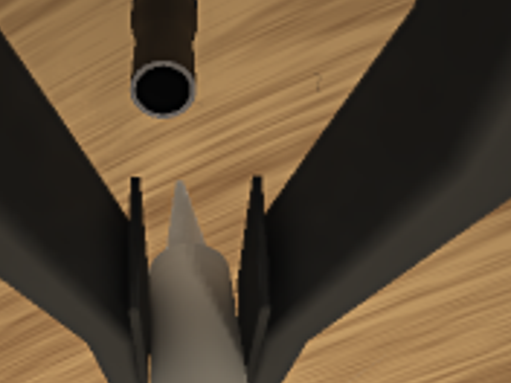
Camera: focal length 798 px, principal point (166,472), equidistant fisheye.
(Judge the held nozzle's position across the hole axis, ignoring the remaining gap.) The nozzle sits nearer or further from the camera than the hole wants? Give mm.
Further, 5 mm.
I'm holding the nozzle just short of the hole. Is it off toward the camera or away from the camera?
It's off away from the camera.
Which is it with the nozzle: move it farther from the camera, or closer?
Move it closer to the camera, 5 mm.
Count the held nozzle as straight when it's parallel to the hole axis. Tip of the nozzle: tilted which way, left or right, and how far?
2° to the left
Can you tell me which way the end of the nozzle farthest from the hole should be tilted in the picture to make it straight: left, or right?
Left
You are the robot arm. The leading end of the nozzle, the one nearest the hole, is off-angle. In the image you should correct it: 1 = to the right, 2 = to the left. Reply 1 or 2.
1
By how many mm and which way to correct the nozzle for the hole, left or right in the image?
4 mm left
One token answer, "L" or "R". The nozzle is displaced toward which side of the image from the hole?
R
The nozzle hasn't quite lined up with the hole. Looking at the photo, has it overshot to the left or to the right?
It has overshot to the right.
